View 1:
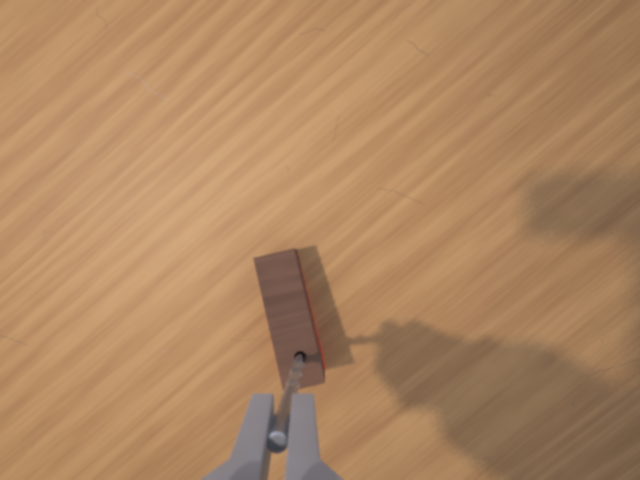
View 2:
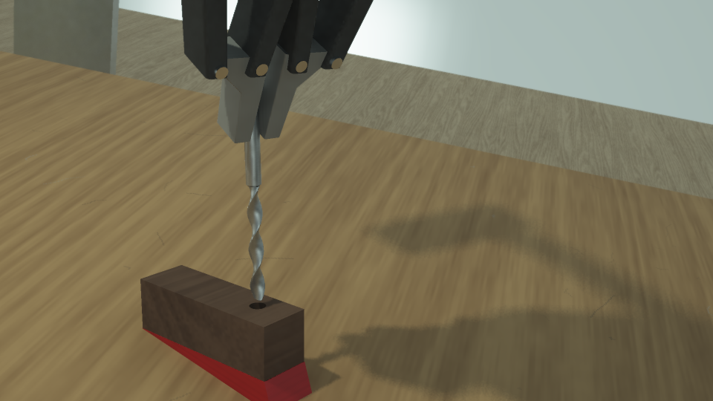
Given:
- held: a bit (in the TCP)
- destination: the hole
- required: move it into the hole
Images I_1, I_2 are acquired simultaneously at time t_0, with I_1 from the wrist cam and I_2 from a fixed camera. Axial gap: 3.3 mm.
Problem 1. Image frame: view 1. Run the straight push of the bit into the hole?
Yes. It's lined up and straight, so slide it straight in.
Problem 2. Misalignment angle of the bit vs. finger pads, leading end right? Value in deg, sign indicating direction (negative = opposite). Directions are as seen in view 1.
1
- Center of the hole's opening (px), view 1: (300, 357)
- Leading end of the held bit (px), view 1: (299, 359)
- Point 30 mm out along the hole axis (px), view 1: (296, 378)
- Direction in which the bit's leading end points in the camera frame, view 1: [0.02, 0.08, 1.00]
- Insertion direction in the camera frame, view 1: [0.00, 0.06, 1.00]
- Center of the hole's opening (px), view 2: (257, 305)
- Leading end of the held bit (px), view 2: (257, 298)
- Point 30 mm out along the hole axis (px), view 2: (257, 231)
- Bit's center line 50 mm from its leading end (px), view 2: (253, 170)
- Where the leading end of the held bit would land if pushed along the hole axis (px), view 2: (258, 306)
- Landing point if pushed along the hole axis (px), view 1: (300, 358)
